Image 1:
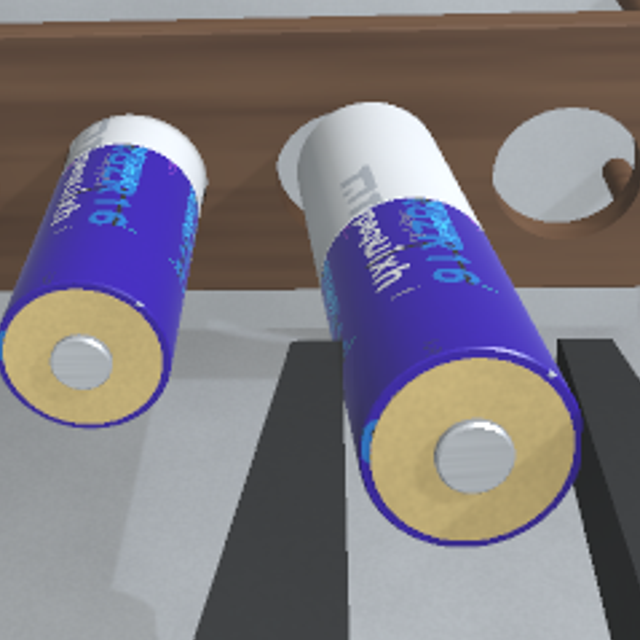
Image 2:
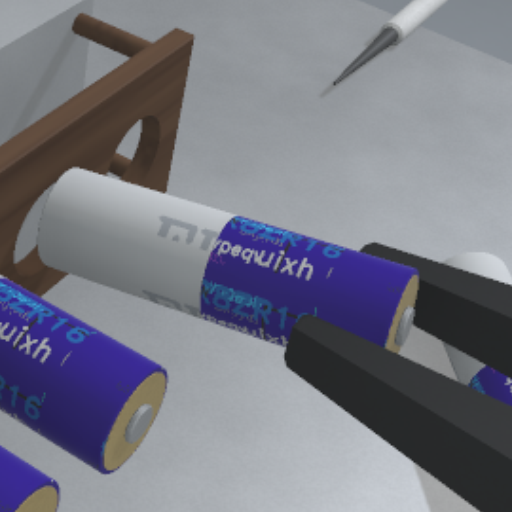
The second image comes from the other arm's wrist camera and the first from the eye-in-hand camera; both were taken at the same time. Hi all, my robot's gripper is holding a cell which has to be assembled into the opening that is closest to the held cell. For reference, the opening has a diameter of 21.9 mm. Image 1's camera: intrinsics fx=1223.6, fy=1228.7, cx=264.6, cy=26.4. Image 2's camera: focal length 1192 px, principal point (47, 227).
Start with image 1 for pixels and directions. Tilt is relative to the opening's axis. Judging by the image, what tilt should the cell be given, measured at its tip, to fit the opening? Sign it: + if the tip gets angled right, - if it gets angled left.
6°

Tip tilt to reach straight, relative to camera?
6° toward the camera.

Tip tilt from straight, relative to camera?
6° away from the camera.

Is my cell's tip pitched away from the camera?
Yes.

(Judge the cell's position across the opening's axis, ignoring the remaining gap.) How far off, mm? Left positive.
-2.9 mm

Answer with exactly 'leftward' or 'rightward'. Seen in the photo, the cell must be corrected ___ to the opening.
leftward

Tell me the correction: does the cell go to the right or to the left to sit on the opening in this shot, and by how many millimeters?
To the left, 2.9 millimeters

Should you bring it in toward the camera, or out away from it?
Out away from it

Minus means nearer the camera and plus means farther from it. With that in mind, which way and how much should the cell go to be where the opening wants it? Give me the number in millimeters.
+2.1 mm

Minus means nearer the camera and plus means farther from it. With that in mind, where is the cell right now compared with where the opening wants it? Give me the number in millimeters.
-2.1 mm
